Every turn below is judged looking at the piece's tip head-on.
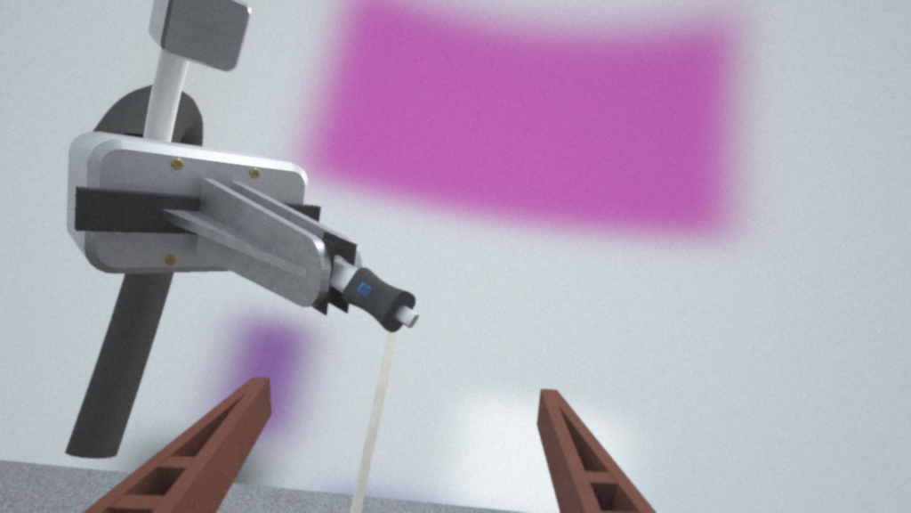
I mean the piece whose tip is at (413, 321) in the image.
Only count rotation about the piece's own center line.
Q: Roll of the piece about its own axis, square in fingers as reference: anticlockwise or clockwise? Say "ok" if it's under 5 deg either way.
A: clockwise
